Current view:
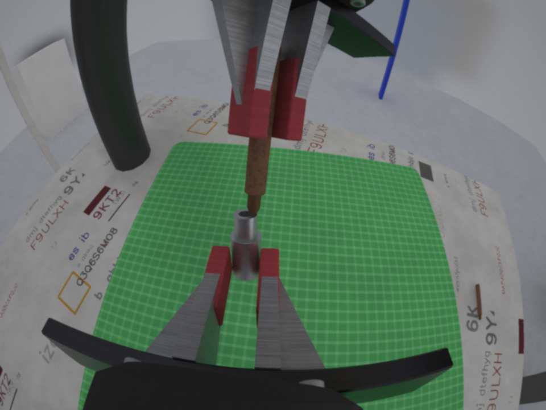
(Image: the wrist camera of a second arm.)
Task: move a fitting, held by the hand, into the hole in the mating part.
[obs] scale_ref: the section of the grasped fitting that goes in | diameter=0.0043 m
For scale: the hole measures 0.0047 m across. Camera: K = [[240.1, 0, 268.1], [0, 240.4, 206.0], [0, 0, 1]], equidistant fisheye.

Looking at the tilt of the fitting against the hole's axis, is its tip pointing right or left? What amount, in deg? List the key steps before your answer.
Tip at (253, 213)
20 mm back along its center line: (258, 151)
If it were straight, that would be at (252, 152)
The difference has a component of 6.1 px right
At about 3.31 px/mm, that's 6.1 / 3.31 = 1.8 mm
Its back end leans asin(1.8 / 20) = 5° that way, so its tip points left
Answer: Left, 5°
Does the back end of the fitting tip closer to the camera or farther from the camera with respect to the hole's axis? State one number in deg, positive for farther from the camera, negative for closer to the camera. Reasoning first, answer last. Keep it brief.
Tip at (253, 213)
20 mm back along its center line: (258, 151)
If it were straight, that would be at (252, 152)
The difference has a component of 0.7 px farther from the camera
At about 0.6 px/mm, that's 0.7 / 0.6 = 1.2 mm
Its back end leans asin(1.2 / 20) = 3° that way, so its tip points closer to the camera
Answer: 3
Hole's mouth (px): (245, 213)
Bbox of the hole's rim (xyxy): [238, 210, 252, 216]
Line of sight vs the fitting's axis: 69°
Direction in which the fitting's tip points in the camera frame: [-0.11, 0.94, 0.33]
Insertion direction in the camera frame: [-0.02, 0.92, 0.40]
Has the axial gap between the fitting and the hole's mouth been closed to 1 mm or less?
Yes
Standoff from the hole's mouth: 0.3 mm
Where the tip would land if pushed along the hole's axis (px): (253, 213)
